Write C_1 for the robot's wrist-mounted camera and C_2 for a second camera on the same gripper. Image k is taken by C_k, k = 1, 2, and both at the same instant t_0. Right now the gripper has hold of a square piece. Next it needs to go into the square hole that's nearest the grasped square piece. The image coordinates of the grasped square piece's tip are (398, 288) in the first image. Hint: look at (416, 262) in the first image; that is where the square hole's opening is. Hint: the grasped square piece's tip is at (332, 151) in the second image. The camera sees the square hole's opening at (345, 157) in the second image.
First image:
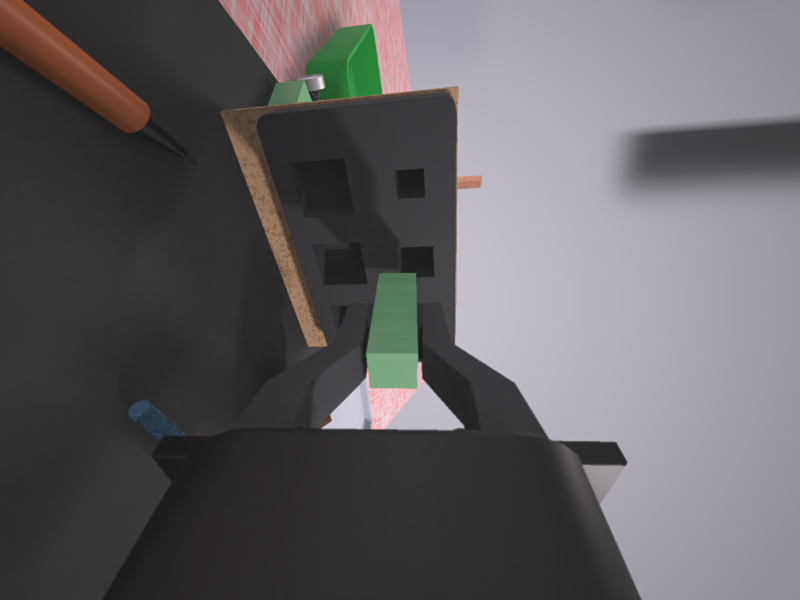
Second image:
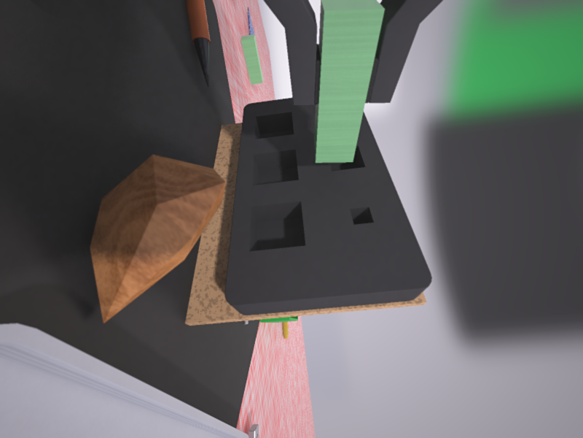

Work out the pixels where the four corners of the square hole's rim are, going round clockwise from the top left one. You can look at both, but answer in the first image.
(396, 247), (433, 246), (434, 276), (400, 277)

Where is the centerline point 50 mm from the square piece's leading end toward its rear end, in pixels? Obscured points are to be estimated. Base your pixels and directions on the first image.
(393, 361)

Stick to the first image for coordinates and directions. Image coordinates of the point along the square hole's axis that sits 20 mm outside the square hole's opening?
(413, 285)

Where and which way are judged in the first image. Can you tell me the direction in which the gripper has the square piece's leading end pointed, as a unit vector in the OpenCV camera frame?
[0.03, -0.56, 0.83]

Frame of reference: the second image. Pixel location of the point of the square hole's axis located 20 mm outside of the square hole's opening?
(348, 125)

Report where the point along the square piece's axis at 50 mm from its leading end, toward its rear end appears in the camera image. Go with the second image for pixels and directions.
(347, 22)

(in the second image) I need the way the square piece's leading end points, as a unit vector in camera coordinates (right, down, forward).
[0.03, 0.62, 0.78]

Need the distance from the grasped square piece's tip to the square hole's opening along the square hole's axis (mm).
12.0 mm

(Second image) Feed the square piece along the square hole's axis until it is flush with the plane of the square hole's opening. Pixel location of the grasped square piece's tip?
(331, 169)

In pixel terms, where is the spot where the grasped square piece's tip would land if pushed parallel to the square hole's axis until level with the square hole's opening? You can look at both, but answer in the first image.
(400, 275)

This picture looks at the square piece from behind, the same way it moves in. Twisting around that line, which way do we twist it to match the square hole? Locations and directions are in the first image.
Counterclockwise.

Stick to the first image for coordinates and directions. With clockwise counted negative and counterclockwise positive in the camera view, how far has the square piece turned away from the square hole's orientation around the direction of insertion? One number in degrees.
-4°

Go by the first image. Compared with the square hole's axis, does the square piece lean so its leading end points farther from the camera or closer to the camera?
Farther

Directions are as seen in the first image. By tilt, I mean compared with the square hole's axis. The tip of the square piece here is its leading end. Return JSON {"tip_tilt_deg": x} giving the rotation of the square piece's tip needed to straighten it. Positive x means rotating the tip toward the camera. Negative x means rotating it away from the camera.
{"tip_tilt_deg": 4}

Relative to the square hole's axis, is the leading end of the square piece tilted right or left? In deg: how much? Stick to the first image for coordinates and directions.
Left, 4 degrees

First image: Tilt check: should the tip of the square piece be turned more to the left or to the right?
right

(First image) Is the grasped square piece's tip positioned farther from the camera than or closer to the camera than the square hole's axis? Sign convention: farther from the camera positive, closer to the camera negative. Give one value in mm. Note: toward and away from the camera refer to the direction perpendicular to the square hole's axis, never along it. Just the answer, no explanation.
+8.9

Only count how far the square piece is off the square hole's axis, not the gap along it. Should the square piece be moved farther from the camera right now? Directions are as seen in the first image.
No

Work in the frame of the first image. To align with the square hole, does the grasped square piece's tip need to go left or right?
Right

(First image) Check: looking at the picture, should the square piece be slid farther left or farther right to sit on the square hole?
Farther right
